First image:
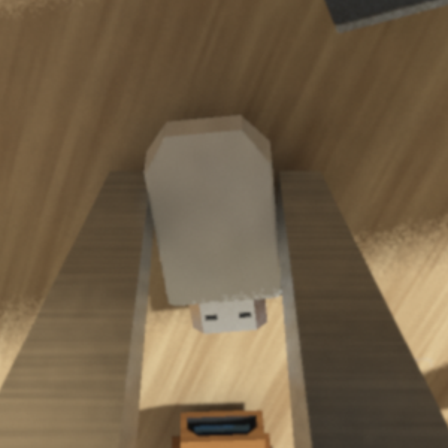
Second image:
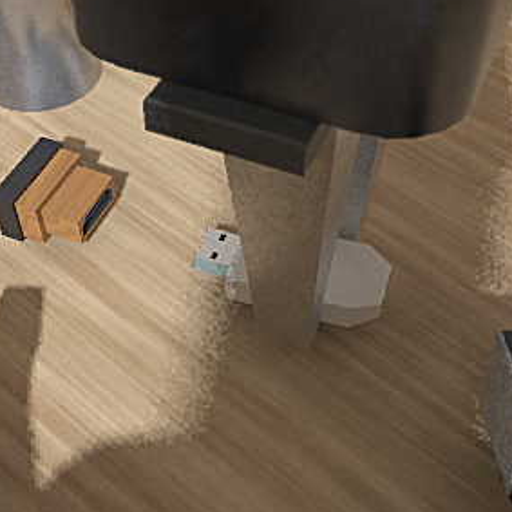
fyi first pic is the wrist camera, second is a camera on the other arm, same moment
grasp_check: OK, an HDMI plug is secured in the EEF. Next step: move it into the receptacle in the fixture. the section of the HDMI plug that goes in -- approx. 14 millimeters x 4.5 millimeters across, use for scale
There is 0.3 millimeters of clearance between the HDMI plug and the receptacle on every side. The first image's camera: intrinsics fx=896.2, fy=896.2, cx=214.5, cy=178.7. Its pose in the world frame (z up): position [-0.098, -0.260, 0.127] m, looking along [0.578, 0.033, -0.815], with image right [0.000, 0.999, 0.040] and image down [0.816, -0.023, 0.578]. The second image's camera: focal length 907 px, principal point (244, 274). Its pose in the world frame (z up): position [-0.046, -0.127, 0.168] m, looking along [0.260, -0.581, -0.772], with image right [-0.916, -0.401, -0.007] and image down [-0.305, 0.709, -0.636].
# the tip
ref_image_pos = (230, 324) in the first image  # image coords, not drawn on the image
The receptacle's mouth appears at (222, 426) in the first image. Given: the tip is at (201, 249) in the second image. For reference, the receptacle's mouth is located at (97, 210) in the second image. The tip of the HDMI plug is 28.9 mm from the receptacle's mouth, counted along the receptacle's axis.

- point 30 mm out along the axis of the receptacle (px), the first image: (223, 320)
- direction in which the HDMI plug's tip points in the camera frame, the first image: [0.11, 0.81, 0.58]
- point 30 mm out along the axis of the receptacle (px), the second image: (208, 246)
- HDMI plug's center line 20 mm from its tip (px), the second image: (283, 267)
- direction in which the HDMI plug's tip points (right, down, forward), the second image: [-0.95, -0.22, 0.20]
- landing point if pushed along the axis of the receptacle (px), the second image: (94, 213)
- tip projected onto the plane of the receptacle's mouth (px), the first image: (228, 425)
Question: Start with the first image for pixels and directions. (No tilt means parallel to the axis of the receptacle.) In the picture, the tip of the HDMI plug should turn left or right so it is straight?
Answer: left
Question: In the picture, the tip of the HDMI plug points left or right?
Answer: right
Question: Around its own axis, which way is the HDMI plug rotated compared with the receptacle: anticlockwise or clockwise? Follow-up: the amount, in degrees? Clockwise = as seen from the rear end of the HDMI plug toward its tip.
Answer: 2 deg clockwise
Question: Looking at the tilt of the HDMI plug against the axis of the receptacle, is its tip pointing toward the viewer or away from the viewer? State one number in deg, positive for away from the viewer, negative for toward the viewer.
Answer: 1
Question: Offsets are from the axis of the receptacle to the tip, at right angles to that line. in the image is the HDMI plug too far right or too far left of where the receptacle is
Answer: too far right
